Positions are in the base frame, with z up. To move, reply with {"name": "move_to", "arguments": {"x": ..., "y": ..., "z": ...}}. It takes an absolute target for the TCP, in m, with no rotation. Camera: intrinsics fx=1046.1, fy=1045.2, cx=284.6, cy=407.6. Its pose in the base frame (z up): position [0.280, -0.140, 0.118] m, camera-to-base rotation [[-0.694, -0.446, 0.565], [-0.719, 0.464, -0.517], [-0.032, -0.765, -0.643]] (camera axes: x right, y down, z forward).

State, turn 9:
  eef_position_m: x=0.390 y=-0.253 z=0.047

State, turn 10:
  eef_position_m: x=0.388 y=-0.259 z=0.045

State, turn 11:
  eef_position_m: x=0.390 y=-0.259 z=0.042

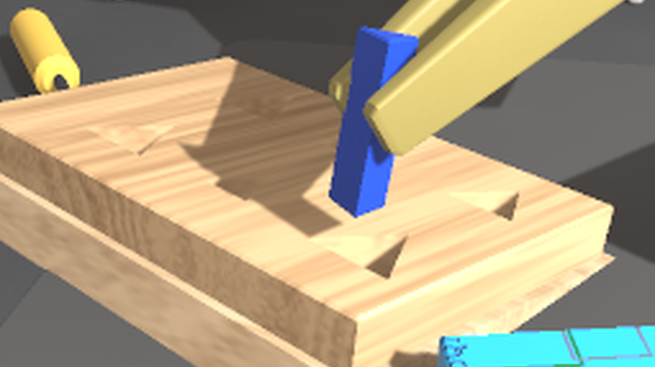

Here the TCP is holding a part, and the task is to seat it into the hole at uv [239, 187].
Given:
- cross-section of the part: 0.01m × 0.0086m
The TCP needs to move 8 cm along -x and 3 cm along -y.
{"name": "move_to", "arguments": {"x": 0.310, "y": -0.289, "z": 0.042}}
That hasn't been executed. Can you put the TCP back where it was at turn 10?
{"name": "move_to", "arguments": {"x": 0.388, "y": -0.259, "z": 0.045}}
